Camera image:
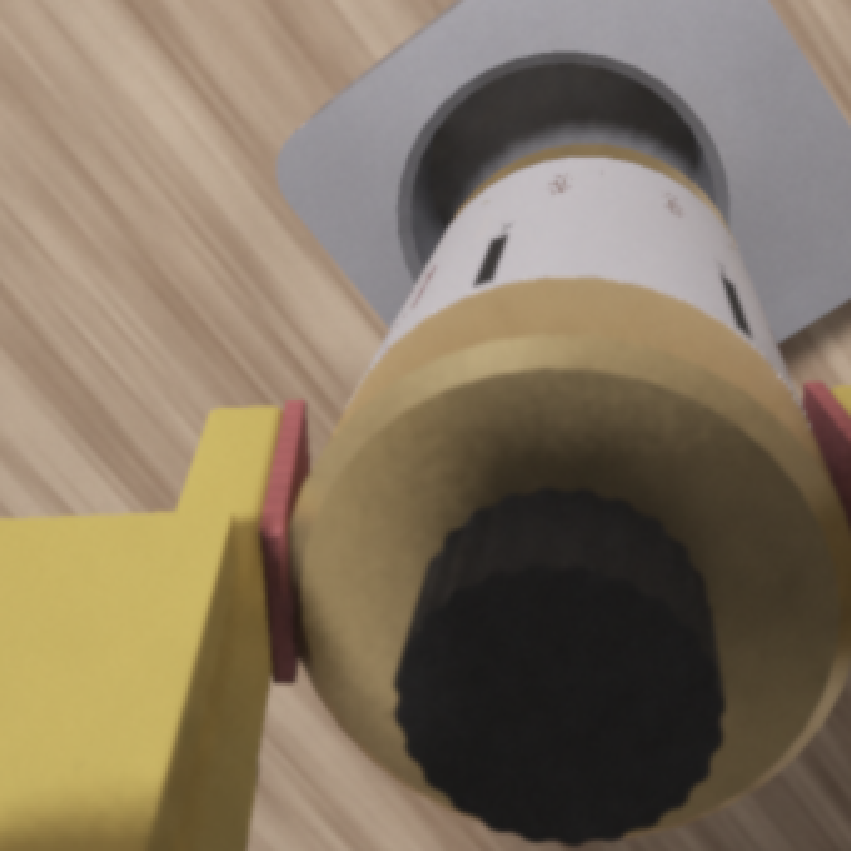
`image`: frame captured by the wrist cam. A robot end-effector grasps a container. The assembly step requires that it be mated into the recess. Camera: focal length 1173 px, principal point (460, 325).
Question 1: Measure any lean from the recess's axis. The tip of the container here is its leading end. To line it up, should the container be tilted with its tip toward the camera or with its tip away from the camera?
Tilt it 3° with its tip toward the camera.
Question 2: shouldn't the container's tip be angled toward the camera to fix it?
yes
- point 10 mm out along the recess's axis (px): (561, 237)
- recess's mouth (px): (561, 219)
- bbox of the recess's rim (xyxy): [409, 64, 716, 361]
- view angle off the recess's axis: 16°
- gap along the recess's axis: 8.2 mm
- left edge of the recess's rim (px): (409, 222)
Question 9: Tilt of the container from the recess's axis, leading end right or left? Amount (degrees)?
2° right
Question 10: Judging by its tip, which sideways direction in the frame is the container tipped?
Right
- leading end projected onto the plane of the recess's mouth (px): (585, 276)
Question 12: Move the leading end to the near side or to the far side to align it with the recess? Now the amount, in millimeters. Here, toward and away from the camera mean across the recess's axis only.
9.6 mm to the near side
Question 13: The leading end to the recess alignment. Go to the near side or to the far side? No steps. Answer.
near side
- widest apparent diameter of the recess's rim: 307 px
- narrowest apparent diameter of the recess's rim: 294 px
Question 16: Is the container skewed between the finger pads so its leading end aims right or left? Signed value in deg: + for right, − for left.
10
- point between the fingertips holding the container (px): (555, 456)
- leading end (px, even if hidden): (586, 293)
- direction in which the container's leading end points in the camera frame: [0.12, -0.31, 0.94]
